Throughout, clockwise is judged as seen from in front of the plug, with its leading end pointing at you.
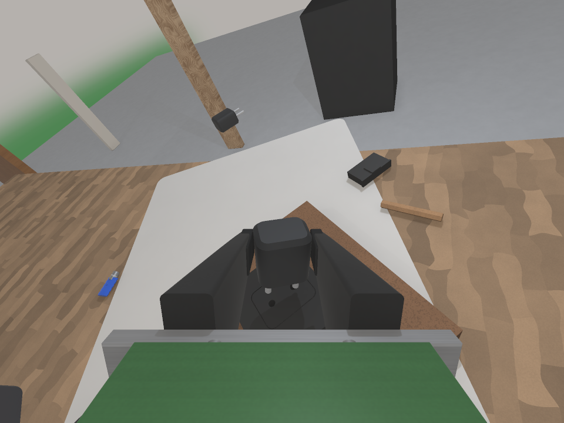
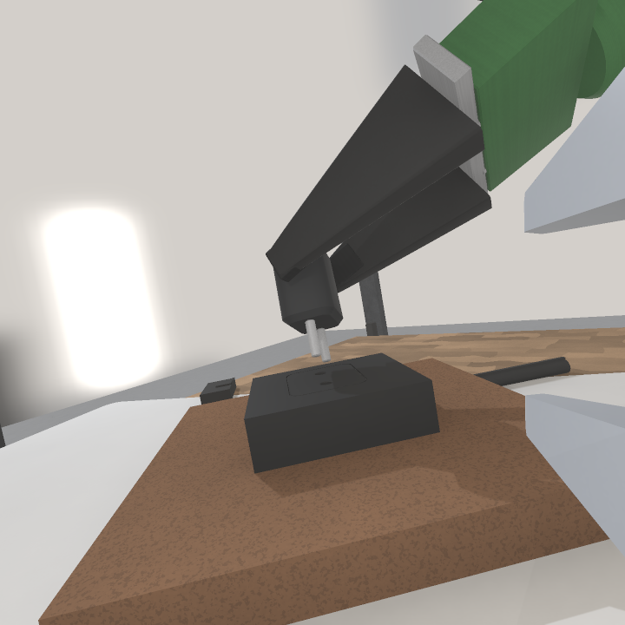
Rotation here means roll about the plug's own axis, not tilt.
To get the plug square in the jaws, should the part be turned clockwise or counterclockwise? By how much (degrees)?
13° counterclockwise
